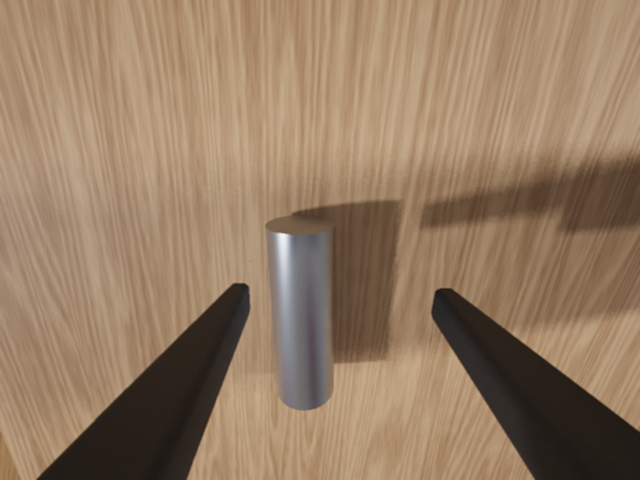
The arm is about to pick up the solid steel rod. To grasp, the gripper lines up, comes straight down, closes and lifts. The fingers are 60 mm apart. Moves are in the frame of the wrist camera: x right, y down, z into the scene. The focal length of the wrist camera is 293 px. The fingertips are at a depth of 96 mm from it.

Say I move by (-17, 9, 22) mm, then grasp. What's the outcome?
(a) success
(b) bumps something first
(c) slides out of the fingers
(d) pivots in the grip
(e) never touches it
e

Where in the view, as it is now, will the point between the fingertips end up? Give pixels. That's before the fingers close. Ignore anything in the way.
(294, 310)

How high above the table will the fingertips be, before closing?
36 mm

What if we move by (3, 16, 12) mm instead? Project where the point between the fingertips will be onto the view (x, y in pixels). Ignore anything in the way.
(346, 338)

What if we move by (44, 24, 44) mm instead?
(426, 331)

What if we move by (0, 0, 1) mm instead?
(341, 299)

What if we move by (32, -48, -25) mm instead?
(482, 123)

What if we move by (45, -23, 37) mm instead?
(436, 232)

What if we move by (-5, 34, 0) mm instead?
(326, 402)
